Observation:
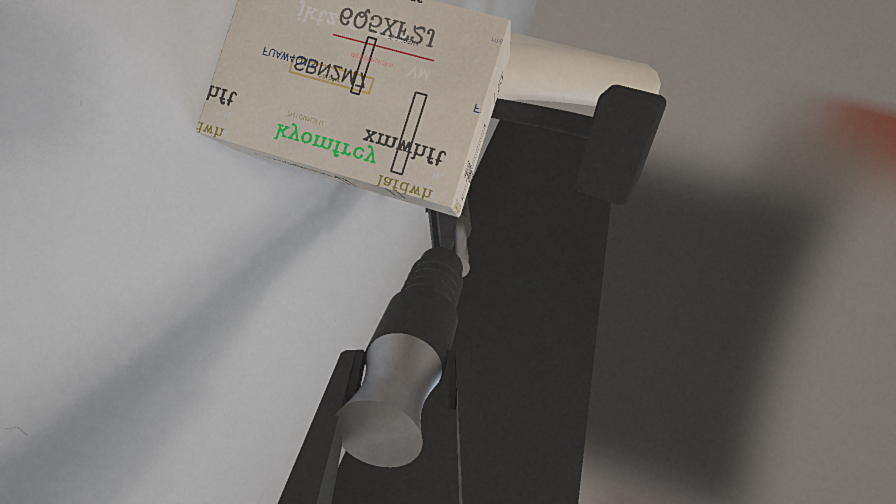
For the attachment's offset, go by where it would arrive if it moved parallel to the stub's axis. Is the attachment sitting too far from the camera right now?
No
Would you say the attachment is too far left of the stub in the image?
Yes
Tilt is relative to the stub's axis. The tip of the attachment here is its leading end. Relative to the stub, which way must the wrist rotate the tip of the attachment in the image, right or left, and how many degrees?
Left, 11 degrees
